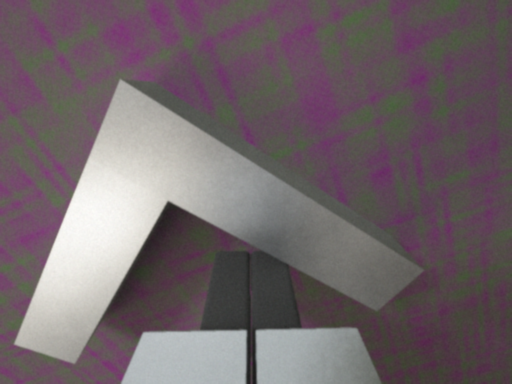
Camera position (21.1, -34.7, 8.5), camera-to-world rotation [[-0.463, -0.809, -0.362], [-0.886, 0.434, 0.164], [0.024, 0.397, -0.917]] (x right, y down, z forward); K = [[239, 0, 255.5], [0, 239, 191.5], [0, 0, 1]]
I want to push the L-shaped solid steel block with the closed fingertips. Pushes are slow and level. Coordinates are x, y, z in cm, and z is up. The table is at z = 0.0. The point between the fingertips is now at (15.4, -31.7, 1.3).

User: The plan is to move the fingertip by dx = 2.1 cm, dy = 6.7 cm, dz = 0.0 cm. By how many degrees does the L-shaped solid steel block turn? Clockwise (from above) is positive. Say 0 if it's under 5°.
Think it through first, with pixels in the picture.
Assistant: The push goes from (250, 269) to (76, 297).
In the picture, it goes mostly left.
The center of mass is at (191, 231).
The push's line passes below the center of mass.
Pushing left, below the center of mass, turns it clockwise.
Answer: 17

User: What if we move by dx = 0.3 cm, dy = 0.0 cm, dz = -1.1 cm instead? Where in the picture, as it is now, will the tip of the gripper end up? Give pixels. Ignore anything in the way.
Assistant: (247, 247)

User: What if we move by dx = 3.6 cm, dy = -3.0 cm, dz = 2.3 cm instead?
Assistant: (294, 177)
